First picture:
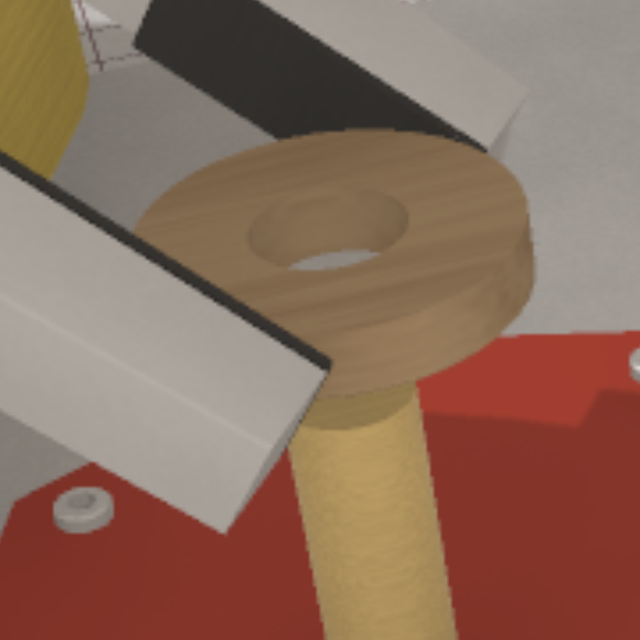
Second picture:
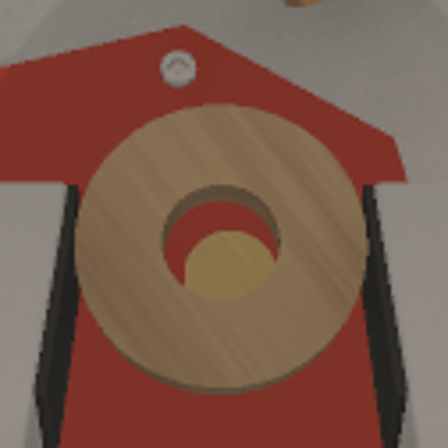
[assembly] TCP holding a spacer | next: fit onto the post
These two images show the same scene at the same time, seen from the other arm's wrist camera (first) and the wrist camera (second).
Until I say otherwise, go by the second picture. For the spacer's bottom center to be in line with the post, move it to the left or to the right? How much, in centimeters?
Right, 0.11 cm

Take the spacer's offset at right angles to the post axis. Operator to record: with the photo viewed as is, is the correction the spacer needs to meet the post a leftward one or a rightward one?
Rightward
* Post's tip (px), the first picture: [347, 391]
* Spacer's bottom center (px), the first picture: [339, 292]
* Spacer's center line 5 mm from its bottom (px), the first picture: [329, 234]
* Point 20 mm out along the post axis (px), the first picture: [306, 161]
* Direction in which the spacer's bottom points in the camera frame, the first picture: [0.06, 0.77, 0.63]
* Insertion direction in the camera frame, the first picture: [0.06, 0.77, 0.63]
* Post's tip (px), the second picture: [230, 275]
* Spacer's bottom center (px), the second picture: [220, 254]
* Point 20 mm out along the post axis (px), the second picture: [232, 225]
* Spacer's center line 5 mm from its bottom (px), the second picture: [220, 242]
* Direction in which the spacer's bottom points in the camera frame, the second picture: [0.00, 0.29, 0.96]
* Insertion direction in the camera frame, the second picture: [0.00, 0.29, 0.96]
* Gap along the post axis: 0.83 cm
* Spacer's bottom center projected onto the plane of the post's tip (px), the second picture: [220, 273]
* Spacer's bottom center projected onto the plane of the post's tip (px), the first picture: [355, 384]
